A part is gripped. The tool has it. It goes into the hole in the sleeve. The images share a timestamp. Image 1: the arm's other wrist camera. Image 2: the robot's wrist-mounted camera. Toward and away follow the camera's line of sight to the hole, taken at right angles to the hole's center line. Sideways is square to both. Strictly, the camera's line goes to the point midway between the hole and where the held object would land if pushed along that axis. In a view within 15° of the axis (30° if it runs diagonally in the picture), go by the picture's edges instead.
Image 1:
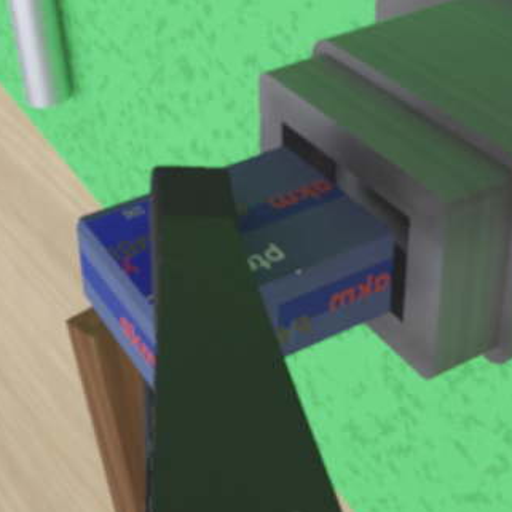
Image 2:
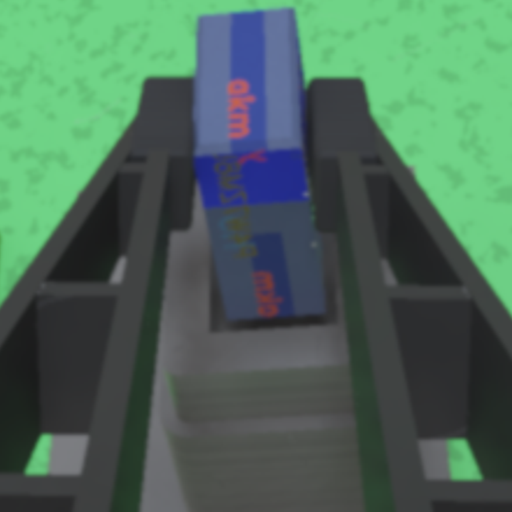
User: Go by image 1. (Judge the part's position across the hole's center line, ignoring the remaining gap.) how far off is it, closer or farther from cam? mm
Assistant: closer, 2 mm

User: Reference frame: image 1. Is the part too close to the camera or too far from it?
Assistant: Too close

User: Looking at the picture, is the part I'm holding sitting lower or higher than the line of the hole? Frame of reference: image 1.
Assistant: lower
